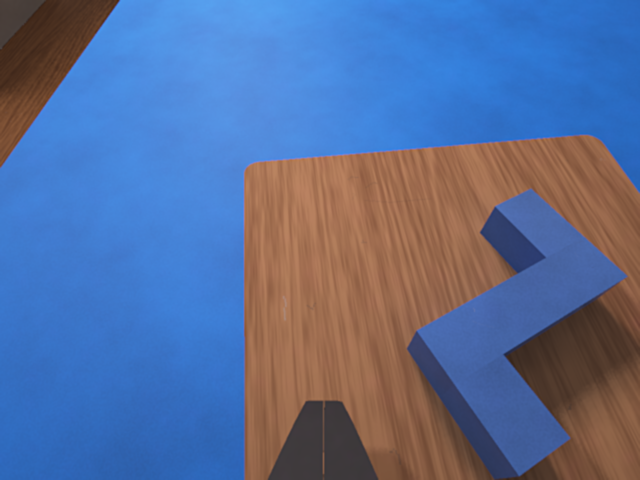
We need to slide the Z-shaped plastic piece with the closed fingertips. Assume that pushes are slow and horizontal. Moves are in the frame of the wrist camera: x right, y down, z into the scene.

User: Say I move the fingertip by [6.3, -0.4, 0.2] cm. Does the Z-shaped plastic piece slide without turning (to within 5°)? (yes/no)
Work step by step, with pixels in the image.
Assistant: The push goes from [323, 405] to [500, 390].
In the image, it goes mostly right.
The center of mass is at [515, 313]. Projected to the push's height, it's at [520, 307].
The push's line passes below the center of mass.
Pushing right, below the center of mass, turns it counterclockwise.
Answer: no

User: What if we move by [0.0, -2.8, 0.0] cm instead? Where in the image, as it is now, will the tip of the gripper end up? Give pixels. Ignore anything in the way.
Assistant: [323, 324]

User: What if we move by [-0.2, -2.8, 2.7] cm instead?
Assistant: [318, 312]
